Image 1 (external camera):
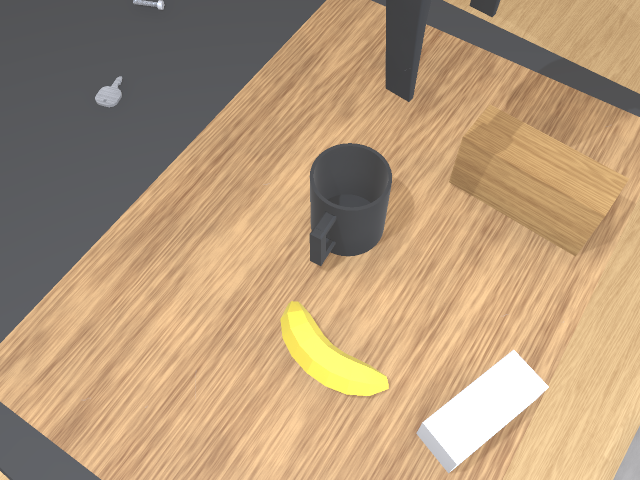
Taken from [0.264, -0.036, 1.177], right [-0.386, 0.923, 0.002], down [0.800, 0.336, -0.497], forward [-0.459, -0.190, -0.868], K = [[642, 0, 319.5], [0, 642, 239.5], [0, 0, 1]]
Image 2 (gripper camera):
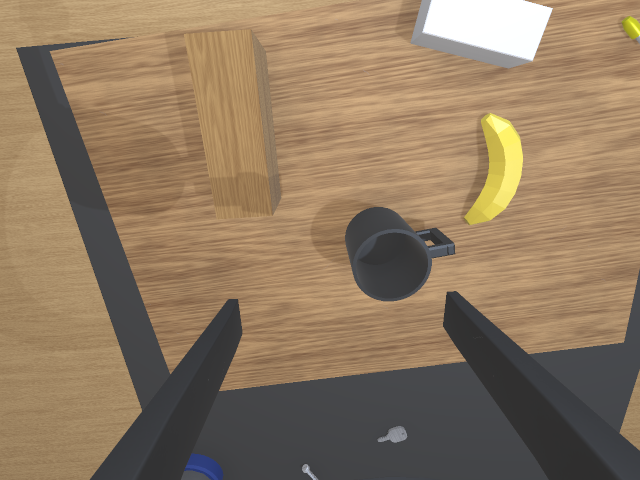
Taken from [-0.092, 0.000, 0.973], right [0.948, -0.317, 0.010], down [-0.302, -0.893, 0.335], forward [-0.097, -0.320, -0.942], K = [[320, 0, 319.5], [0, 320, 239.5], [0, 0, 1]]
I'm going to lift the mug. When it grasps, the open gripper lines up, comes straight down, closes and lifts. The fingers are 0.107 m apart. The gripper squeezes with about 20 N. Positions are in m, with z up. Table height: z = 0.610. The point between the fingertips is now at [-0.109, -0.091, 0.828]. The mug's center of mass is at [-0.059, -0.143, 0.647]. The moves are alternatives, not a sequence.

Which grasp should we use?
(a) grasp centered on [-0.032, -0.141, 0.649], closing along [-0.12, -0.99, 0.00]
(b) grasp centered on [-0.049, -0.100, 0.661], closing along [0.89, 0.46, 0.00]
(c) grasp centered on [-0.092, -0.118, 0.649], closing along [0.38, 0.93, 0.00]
(a)

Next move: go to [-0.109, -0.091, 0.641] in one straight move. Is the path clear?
No.

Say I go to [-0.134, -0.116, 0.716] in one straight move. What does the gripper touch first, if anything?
Nothing

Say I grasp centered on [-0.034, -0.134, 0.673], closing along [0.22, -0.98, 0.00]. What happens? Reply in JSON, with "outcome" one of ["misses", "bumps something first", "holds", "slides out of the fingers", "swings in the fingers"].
{"outcome": "holds"}

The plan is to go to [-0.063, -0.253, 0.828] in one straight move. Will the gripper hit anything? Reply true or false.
false

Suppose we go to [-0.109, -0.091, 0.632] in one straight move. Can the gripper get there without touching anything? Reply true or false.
false

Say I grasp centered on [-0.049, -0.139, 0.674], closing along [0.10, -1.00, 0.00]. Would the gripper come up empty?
No

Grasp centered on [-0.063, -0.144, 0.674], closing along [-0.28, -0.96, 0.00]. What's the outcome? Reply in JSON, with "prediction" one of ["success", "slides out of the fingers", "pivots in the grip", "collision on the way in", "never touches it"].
{"prediction": "success"}

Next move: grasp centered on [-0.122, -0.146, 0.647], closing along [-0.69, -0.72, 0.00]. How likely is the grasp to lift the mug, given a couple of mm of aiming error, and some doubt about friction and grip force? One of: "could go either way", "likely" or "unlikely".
unlikely

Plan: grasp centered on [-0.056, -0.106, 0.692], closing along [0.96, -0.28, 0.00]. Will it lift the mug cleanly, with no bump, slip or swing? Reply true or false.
false

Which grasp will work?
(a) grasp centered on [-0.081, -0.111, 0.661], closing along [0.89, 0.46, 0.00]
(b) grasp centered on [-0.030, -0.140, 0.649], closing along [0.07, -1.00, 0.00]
(b)

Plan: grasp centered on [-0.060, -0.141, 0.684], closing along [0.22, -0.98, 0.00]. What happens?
It's held firmly, and lifts cleanly.

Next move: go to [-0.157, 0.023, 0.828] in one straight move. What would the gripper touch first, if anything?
Nothing
